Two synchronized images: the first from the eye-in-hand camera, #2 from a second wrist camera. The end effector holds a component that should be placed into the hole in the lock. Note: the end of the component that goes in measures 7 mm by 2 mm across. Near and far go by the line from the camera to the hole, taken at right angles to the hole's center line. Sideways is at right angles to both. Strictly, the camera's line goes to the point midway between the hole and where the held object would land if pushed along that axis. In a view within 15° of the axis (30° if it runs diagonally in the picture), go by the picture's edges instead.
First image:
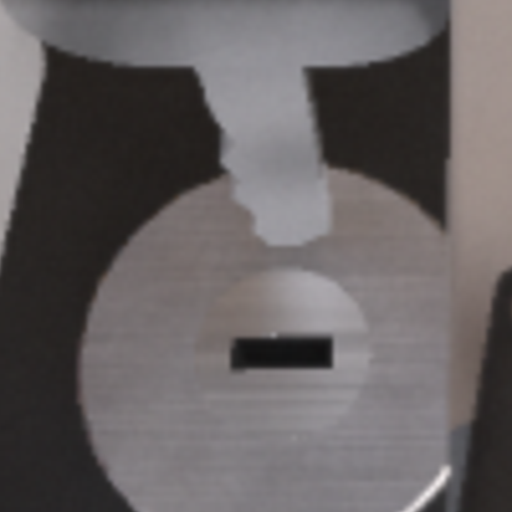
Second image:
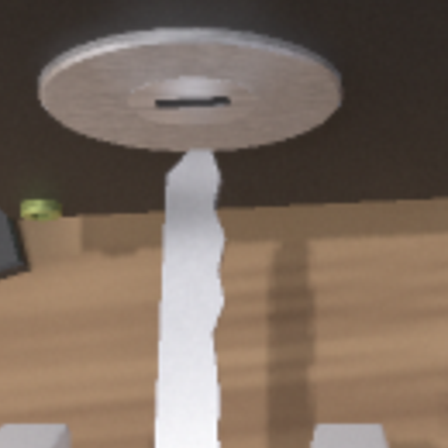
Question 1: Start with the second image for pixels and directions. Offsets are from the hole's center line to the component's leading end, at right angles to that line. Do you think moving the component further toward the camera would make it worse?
No
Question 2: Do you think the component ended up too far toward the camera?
No
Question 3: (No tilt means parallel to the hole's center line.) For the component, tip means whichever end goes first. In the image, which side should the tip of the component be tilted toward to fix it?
Left
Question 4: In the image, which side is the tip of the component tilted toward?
Right
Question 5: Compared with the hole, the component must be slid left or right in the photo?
Left
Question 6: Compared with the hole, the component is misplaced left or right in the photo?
Right
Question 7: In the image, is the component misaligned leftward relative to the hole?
No
